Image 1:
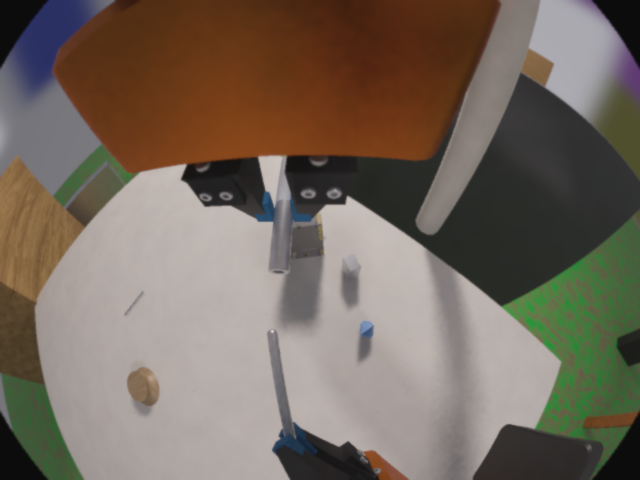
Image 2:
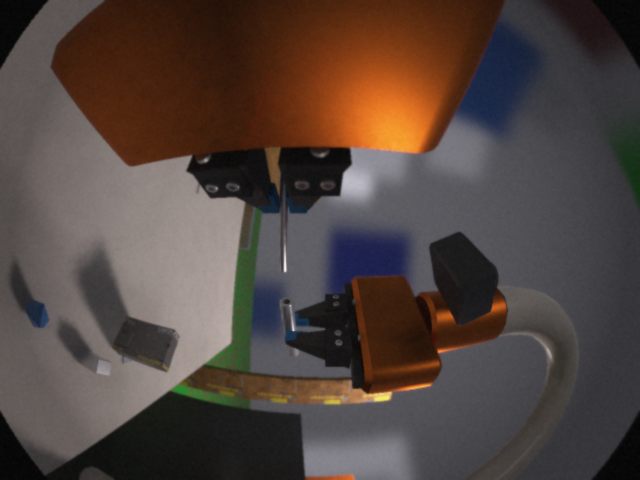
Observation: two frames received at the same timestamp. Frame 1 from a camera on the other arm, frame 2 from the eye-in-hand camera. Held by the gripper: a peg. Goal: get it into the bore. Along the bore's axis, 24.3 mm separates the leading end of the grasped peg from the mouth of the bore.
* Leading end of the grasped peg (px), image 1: (271, 329)
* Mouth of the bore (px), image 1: (278, 271)
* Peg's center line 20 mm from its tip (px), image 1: (278, 377)
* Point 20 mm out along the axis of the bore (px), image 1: (276, 318)
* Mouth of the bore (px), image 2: (286, 301)
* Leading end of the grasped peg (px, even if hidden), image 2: (283, 271)
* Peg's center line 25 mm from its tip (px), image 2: (283, 239)
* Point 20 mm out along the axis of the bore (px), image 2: (283, 278)
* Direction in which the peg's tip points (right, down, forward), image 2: [-0.11, 0.76, 0.64]
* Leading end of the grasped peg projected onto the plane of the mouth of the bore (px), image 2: (286, 299)
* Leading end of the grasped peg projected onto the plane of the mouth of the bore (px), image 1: (275, 271)
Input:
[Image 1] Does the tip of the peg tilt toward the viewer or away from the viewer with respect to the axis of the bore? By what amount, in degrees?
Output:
7.9° away
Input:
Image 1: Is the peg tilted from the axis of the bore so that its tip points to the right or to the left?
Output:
Left
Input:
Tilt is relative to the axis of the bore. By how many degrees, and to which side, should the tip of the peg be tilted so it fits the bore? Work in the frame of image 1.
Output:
9.4° to the right
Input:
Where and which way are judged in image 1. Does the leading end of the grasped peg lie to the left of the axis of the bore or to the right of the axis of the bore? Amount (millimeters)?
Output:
1.6 mm left
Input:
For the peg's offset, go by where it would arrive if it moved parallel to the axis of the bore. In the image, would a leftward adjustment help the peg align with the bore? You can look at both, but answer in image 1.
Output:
No
